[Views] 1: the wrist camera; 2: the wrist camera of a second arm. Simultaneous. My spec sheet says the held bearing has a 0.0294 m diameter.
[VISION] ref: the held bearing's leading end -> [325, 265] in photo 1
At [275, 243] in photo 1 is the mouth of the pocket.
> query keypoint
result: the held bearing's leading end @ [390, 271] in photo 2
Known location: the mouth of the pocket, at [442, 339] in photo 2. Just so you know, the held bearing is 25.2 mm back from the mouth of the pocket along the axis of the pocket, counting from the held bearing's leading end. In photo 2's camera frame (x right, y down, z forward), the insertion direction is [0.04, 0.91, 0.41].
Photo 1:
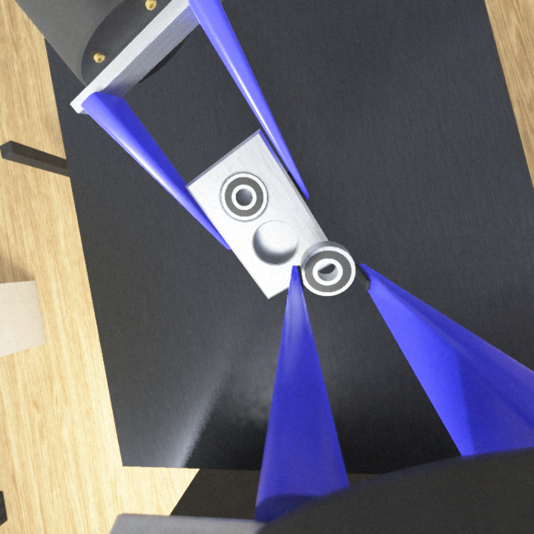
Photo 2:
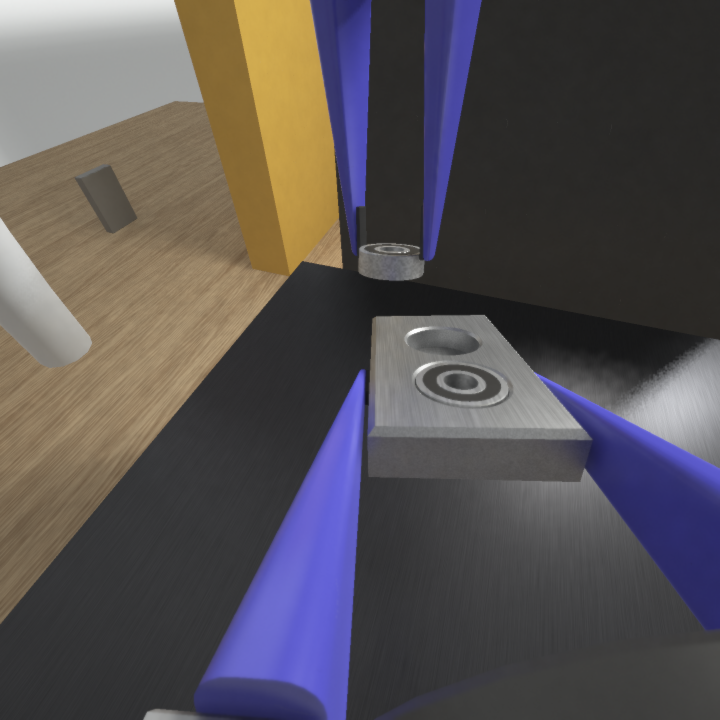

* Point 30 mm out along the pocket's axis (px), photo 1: [275, 259]
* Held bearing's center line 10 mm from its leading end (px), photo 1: [327, 272]
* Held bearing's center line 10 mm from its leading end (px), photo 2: [392, 249]
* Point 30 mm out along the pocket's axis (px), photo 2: [447, 268]
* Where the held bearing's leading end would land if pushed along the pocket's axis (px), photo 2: [390, 323]
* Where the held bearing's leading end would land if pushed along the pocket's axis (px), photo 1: [319, 251]
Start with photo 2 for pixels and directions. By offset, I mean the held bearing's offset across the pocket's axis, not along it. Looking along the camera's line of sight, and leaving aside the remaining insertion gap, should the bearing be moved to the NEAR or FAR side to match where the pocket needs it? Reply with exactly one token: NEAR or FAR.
NEAR
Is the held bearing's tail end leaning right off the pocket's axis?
Yes
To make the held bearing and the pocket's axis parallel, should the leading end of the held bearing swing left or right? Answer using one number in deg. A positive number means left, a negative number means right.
-4
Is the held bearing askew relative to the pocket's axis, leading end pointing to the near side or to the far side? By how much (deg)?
Far side, 2 degrees
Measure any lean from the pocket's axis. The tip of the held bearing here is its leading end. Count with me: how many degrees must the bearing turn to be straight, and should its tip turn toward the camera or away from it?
2 degrees, toward the camera.
